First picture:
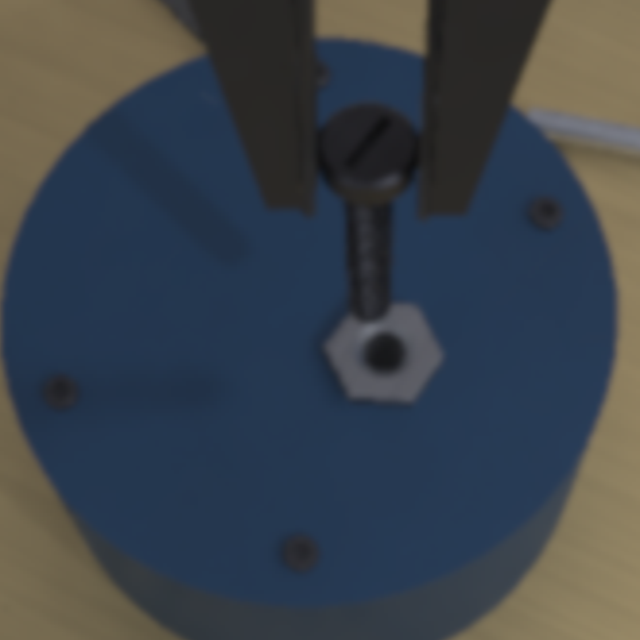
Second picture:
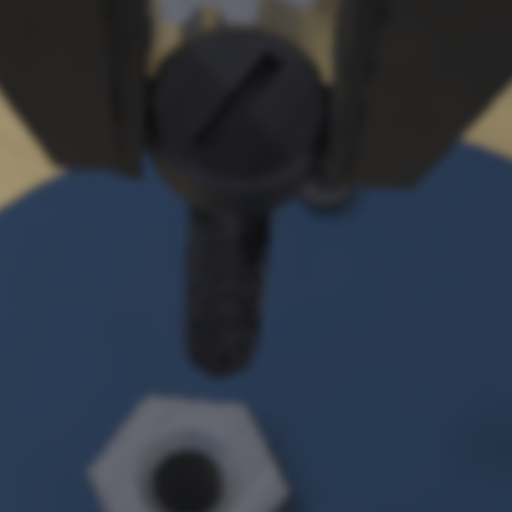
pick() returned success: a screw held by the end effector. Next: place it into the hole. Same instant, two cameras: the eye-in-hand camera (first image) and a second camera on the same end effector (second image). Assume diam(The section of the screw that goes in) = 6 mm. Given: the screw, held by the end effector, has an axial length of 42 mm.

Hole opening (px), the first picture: (384, 348)
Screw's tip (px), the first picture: (369, 305)
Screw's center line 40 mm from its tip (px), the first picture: (368, 152)
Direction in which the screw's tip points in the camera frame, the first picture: [-0.02, 0.37, 0.93]
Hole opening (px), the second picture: (188, 478)
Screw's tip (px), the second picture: (220, 344)
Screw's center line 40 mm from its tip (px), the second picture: (237, 118)
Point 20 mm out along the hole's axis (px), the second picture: (191, 392)
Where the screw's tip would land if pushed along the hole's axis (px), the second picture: (213, 449)
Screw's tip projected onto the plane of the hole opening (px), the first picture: (369, 366)
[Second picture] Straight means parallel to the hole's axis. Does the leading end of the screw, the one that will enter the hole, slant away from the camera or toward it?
away
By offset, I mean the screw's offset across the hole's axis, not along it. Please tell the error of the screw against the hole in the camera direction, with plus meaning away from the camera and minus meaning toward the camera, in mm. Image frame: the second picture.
+3 mm
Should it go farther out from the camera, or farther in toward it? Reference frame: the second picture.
Farther in toward the camera, 3 mm.
